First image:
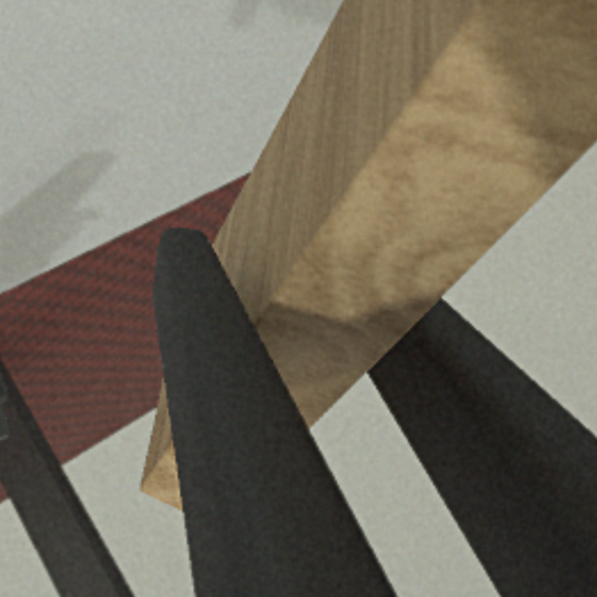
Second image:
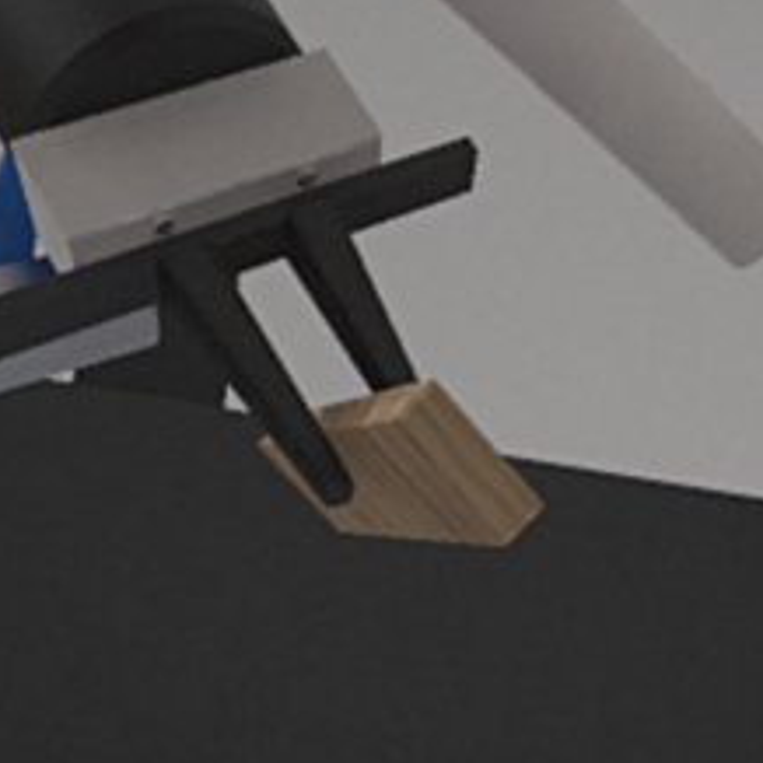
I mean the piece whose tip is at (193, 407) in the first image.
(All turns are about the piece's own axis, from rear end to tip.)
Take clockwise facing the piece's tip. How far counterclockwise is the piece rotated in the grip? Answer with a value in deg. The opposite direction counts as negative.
20
